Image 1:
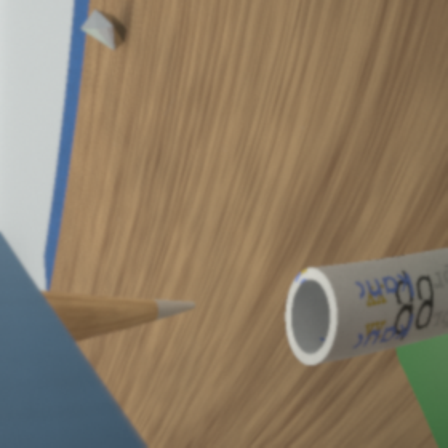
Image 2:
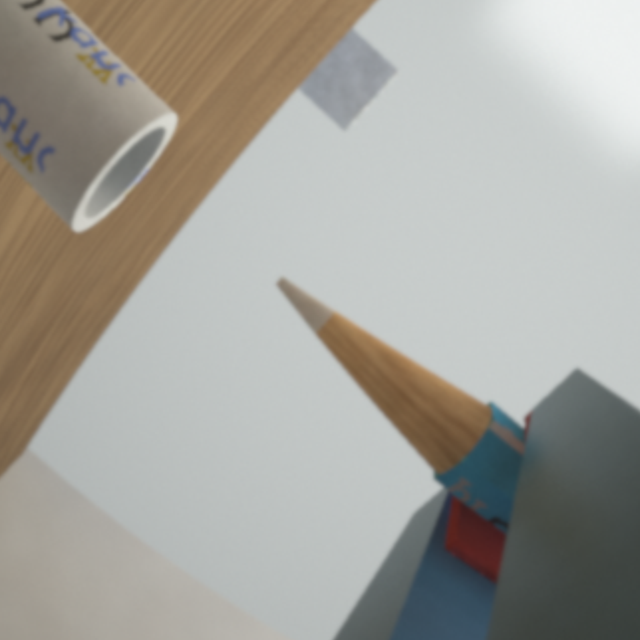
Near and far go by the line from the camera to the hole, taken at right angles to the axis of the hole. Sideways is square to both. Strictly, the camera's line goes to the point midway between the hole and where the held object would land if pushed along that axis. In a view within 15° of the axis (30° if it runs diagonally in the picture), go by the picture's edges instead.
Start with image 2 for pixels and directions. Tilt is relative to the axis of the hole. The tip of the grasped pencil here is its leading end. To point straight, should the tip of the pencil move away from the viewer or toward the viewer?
toward
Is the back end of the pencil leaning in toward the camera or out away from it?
toward
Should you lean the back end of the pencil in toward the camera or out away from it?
away
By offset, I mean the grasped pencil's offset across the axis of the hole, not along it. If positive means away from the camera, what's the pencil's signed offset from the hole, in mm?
+5 mm
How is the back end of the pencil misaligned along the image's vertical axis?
Tilted down
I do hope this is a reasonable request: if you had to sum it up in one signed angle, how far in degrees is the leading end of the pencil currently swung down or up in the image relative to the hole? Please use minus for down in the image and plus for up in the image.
+2°
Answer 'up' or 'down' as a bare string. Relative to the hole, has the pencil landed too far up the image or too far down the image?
up
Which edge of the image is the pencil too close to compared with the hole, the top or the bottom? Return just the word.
top
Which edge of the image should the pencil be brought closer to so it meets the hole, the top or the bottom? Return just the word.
bottom
